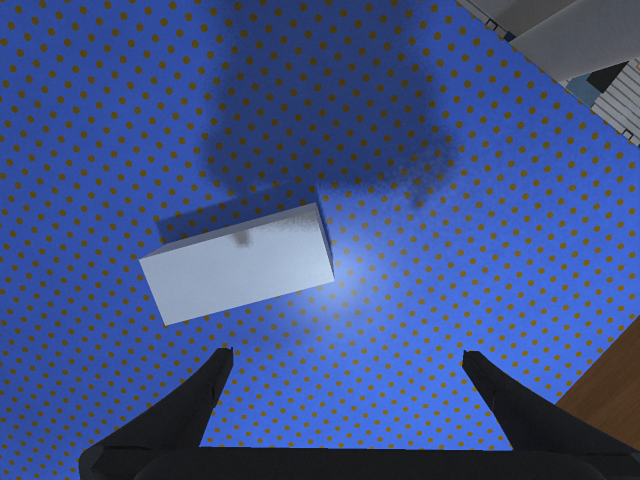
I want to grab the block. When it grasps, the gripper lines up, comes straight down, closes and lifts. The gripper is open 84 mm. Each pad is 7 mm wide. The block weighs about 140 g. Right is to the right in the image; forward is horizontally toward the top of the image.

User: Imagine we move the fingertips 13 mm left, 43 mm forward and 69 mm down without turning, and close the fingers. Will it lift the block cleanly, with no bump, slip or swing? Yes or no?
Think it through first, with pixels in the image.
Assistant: Open fingertips: [235, 211] and [395, 213]
Their height above the table: 40 mm
Way in: clear.
Between the pads: nothing. They close 1 mm short of it.
Answer: No

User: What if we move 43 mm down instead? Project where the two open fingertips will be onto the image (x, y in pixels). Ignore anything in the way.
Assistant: [254, 309] and [429, 311]

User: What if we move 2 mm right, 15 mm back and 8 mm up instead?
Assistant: [235, 406] and [473, 409]
